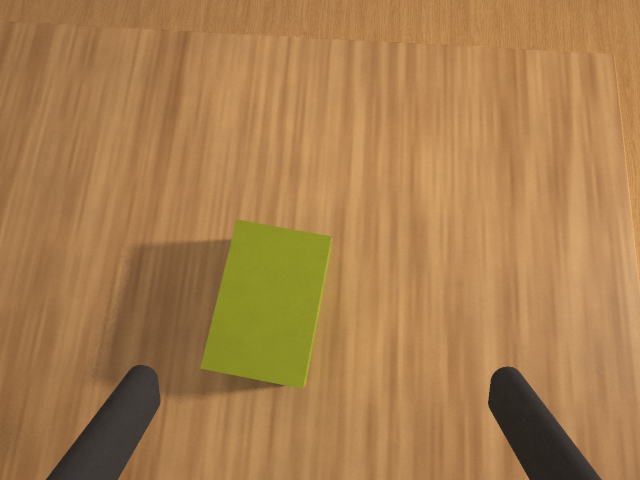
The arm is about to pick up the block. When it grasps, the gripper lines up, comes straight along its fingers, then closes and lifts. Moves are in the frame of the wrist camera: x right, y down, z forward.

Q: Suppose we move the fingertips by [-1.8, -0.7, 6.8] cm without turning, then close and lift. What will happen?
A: The fingers miss it, and close on air.

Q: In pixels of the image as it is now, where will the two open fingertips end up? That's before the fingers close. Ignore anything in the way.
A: [177, 311] and [377, 312]

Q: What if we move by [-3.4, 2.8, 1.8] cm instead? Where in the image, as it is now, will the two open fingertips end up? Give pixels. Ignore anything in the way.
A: [65, 461] and [342, 463]

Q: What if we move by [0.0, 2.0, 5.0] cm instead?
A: [211, 395] and [434, 396]
